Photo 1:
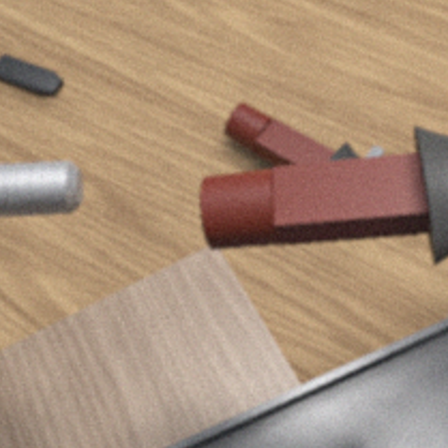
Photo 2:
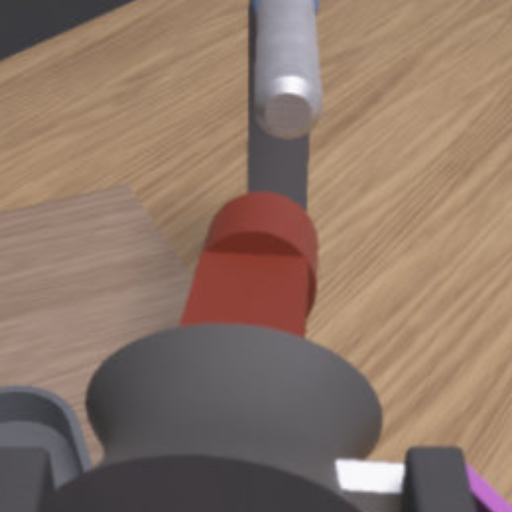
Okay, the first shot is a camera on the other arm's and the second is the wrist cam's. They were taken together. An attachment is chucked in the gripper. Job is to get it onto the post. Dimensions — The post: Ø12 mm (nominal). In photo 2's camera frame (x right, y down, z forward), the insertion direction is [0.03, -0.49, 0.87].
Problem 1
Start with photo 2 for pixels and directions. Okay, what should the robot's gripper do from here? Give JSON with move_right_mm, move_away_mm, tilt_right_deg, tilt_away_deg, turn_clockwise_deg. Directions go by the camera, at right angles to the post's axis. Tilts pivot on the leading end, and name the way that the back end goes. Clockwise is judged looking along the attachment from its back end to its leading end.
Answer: {"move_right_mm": 4.2, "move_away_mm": -7.7, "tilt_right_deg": 3, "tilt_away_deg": 11, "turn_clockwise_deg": 0}
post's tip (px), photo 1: (79, 186)
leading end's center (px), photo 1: (208, 212)
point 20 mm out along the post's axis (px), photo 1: (168, 182)
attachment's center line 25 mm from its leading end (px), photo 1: (318, 202)
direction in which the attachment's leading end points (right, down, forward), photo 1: [-0.97, 0.11, 0.23]
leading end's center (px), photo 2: (262, 243)
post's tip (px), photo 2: (288, 113)
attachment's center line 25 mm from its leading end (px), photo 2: (249, 318)
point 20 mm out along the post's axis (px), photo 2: (289, 171)
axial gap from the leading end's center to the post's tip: 2.84 cm
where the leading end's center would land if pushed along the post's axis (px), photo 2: (264, 152)
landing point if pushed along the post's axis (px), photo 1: (85, 219)

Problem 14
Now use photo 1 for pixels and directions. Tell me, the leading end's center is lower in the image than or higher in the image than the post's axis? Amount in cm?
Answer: 0.74 cm lower
